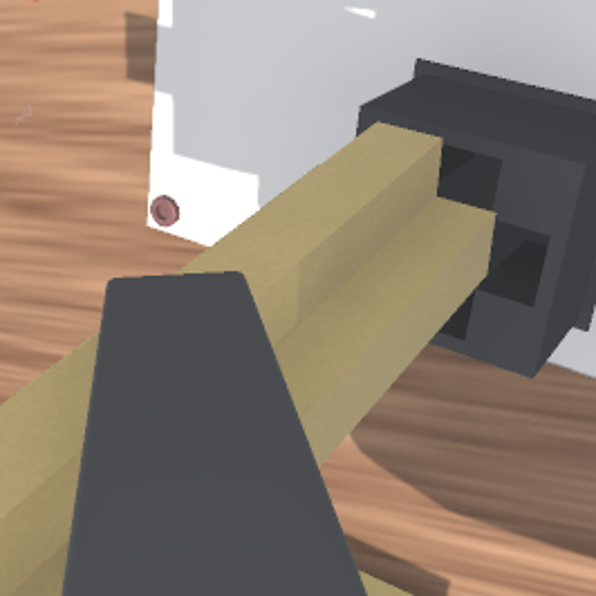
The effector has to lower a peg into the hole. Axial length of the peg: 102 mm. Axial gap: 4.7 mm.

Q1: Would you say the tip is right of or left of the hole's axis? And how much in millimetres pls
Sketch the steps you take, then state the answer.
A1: Tip at [401, 218], hole at [446, 243]
Gap along the axis ≈ 4.7 mm
Pushed straight in, it lands at [413, 209]
Its miss has a component of 36.0 px left
Scale that way ≈ 6.05 px/mm
Offset = 36.0 / 6.05 = 6.0 mm
Answer: left, 6.0 mm
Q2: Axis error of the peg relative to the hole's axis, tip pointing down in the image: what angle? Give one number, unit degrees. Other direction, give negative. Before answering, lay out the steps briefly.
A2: Tip at [401, 218]
50 mm back along its center line: [222, 383]
If it were straight, that would be at [231, 342]
The difference has a component of 45.6 px down in the image
At about 7.35 px/mm, that's 45.6 / 7.35 = 6.2 mm
Its tail end leans asin(6.2 / 50) = 7° that way, so its tip points up in the image
Answer: -7
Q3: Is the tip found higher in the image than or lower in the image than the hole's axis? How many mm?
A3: higher, 4.5 mm
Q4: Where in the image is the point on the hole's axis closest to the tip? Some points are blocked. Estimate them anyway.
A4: [435, 252]
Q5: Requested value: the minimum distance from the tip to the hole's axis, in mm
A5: 7.5 mm
